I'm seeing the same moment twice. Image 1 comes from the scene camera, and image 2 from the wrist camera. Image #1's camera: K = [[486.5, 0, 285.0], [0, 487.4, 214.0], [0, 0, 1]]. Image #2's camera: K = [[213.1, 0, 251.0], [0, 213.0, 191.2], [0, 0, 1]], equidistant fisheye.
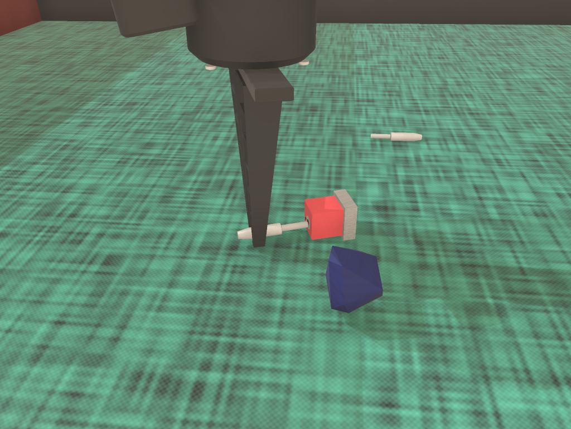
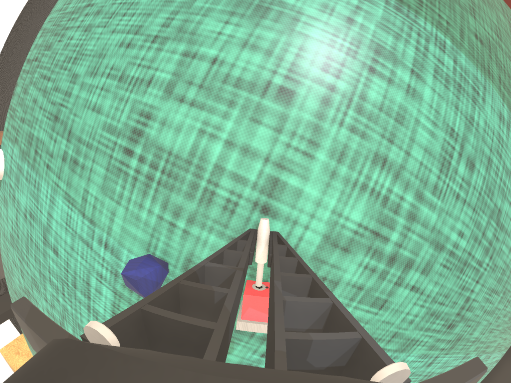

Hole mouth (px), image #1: (308, 222)
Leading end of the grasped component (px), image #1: (307, 224)
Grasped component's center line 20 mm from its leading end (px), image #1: (277, 229)
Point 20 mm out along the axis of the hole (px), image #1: (277, 226)
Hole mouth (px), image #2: (259, 286)
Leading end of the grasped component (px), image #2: (258, 285)
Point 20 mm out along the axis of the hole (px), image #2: (262, 259)
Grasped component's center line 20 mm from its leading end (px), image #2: (261, 258)
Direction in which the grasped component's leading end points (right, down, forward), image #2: [-0.07, 0.99, 0.11]
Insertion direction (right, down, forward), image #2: [-0.09, 0.99, 0.12]
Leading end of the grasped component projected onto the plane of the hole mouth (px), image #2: (258, 286)
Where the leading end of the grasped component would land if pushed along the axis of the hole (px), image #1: (308, 224)
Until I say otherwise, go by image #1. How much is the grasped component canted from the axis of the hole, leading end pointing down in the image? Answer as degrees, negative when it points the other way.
-1
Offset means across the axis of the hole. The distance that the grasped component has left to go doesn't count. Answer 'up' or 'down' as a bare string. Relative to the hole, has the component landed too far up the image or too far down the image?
down
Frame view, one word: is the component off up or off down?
down
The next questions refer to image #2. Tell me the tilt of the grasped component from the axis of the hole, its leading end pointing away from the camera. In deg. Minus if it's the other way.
0
